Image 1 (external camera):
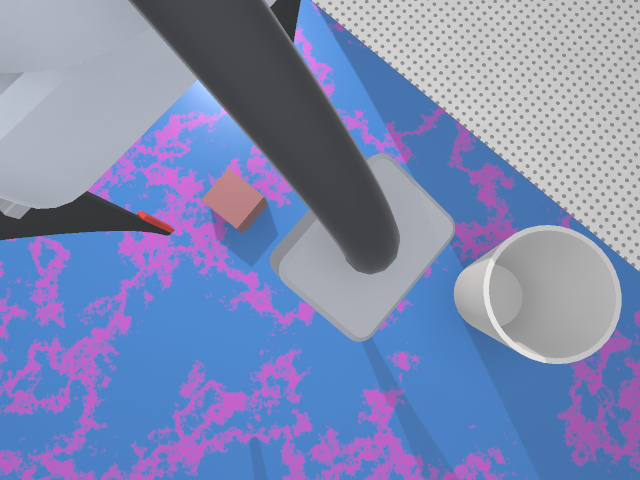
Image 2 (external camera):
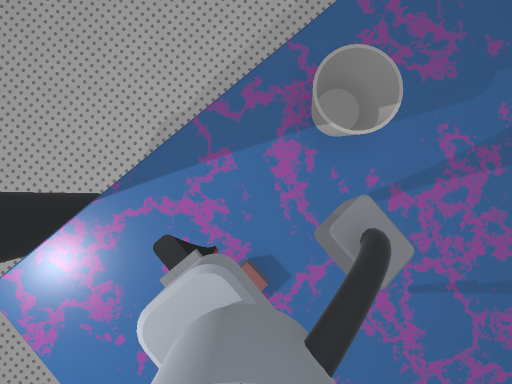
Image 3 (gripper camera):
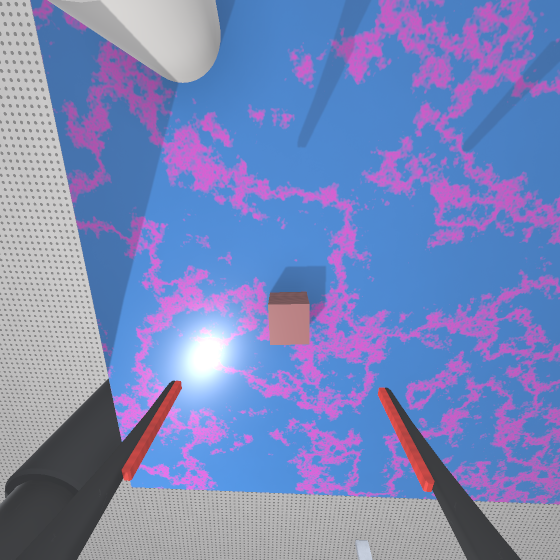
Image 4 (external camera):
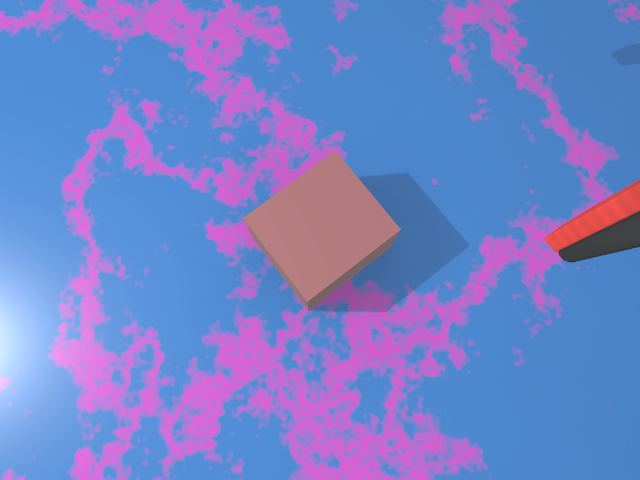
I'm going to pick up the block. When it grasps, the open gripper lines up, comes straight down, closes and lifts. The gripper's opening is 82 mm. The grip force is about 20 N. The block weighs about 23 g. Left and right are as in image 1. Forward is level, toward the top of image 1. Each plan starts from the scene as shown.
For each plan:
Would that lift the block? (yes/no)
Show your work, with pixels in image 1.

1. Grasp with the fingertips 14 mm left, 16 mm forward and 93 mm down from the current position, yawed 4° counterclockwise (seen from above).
Open fingertips: (199, 230) and (269, 145)
Their height above the table: 13 mm
Way in: clear.
The fingers overlap it by 12 mm from their tips.
Width at the pads: 29 mm
Once gripped, the pads press on it about 5° from head-on.
Weight: about 23 g
Center of mass: (235, 202), 7 mm horizontally from the middle of where it's gripped
The pads can hold that.
Answer: yes

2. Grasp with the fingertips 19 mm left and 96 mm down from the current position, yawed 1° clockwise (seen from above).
Open fingertips: (189, 248) and (267, 169)
Their height above the table: 11 mm
Way in: clear.
The fingers overlap it by 15 mm from their tips.
Width at the pads: 29 mm
Once gripped, the pads press on it head-on.
Weight: about 23 g
Center of mass: (235, 202), 1 mm horizontally from the middle of where it's gripped
The pads can hold that.
Answer: yes

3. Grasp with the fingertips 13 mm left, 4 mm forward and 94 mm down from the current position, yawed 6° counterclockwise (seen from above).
Open fingertips: (202, 247) and (269, 159)
Their height above the table: 12 mm
Way in: clear.
The fingers overlap it by 13 mm from their tips.
Width at the pads: 29 mm
Once gripped, the pads press on it head-on.
Weight: about 23 g
Center of mass: (235, 202), 1 mm horizontally from the middle of where it's gripped
The pads can hold that.
Answer: yes

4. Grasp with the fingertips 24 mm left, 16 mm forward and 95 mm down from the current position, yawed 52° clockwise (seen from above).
Open fingertips: (167, 182) and (277, 190)
Their height above the table: 12 mm
Way in: clear.
The fingers overlap it by 14 mm from their tips.
They meet a corner or a slope.
That's too steep for friction to hold.
Answer: no

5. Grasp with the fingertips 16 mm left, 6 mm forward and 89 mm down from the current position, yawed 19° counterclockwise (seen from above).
Open fingertips: (207, 250) and (254, 149)
Their height above the table: 17 mm
Way in: clear.
The fingers overlap it by 9 mm from their tips.
Width at the pads: 31 mm
Once gripped, the pads press on it about 15° from head-on.
Weight: about 23 g
Center of mass: (235, 202), 3 mm horizontally from the middle of where it's gripped
The pads can hold that.
Answer: yes

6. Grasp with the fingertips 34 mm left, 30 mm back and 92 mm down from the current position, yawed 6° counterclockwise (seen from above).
Open fingertips: (170, 295) and (239, 203)
Their height above the table: 14 mm
Way in: a finger hits the block at (235, 198).
Answer: no

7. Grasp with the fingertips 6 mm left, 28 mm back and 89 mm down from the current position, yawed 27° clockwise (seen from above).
Open fingertips: (190, 265) and (298, 224)
Their height above the table: 17 mm
Way in: clear.
Between the pads: nothing. They close 9 mm to the side of it.
Answer: no

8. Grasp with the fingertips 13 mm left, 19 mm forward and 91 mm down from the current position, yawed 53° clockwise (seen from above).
Open fingertips: (181, 177) and (291, 186)
Their height above the table: 15 mm
Way in: clear.
The fingers overlap it by 10 mm from their tips.
They meet a corner or a slope.
That's too steep for friction to hold.
Answer: no
